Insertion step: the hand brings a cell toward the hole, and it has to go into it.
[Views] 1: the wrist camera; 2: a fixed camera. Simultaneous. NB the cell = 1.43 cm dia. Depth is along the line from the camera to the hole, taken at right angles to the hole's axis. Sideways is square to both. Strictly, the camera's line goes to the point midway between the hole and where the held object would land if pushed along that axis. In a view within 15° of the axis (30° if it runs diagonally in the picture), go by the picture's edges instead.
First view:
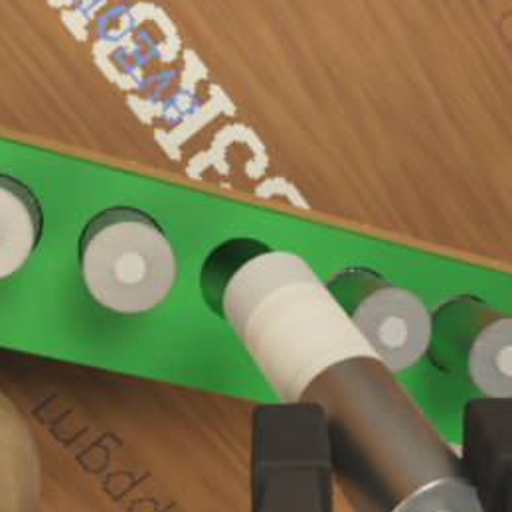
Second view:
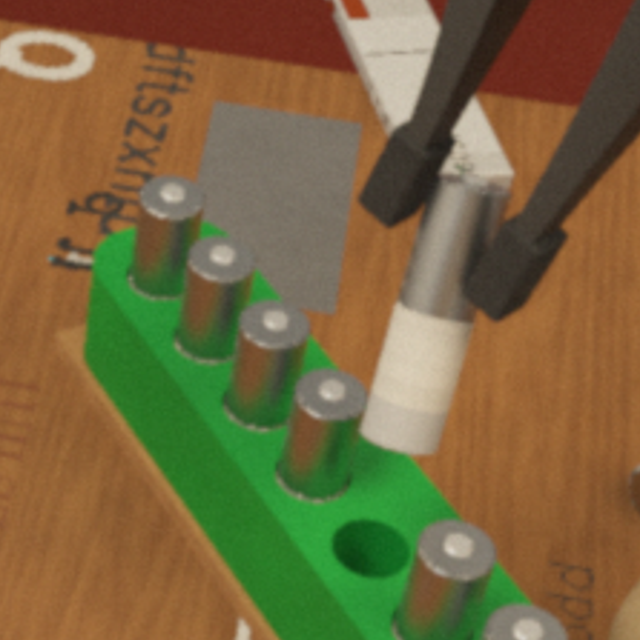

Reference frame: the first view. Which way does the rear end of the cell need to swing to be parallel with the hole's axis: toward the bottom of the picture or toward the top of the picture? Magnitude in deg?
up, 25°
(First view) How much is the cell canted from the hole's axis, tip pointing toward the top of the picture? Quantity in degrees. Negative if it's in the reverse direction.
25
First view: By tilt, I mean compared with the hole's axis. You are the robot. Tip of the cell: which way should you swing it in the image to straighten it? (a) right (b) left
a
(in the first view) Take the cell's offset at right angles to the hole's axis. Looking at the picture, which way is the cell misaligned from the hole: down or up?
Up
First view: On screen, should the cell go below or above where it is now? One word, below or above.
below
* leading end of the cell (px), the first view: (267, 292)
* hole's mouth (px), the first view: (242, 280)
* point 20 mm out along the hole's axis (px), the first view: (260, 297)
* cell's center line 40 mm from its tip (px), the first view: (394, 468)
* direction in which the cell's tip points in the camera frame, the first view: [-0.42, -0.63, 0.65]
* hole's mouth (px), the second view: (370, 548)
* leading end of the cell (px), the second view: (397, 441)
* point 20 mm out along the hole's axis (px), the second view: (388, 481)
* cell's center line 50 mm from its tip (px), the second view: (472, 182)
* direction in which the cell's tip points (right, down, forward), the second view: [-0.19, 0.93, 0.31]
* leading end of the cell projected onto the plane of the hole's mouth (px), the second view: (365, 560)
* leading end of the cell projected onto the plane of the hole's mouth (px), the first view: (234, 264)
